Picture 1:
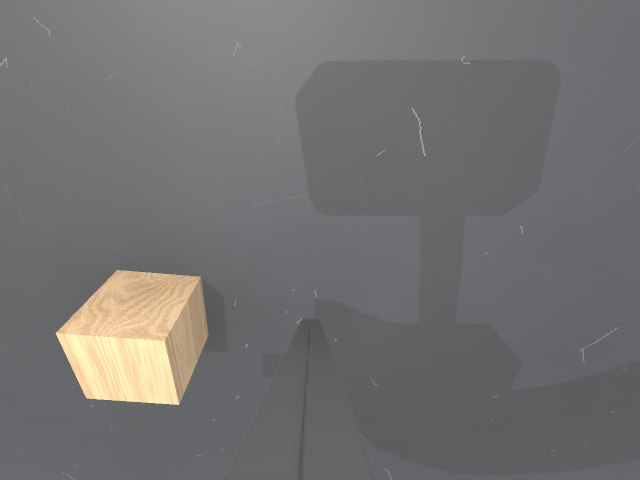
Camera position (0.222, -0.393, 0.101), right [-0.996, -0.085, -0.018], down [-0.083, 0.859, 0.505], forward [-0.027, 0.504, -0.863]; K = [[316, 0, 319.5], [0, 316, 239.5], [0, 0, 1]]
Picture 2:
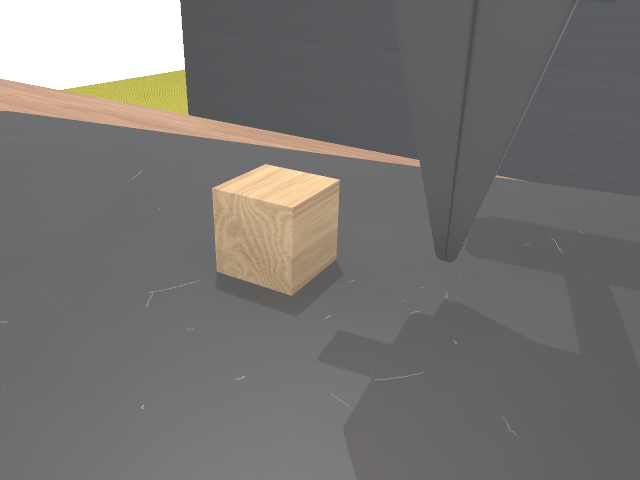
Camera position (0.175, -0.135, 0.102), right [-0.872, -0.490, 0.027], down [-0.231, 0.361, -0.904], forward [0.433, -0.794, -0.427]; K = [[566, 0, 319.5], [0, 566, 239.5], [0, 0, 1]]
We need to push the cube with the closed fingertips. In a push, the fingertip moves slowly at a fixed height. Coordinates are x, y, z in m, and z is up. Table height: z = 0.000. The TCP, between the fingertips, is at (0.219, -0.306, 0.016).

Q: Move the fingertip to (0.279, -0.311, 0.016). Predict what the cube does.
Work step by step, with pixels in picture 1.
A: The push goes from (311, 324) to (143, 302).
In picture 1, it goes mostly left.
The center of mass is at (146, 334).
The push's line passes above the center of mass.
Pushing left, above the center of mass, turns it counterclockwise.
Answer: It slides, and turns counterclockwise by about 40° (seen from above).

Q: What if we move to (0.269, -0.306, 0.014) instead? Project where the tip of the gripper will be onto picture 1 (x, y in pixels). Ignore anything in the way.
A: (176, 310)

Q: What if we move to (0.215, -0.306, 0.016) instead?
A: (322, 325)

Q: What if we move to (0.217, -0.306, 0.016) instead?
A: (317, 324)

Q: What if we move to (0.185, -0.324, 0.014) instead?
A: (411, 292)
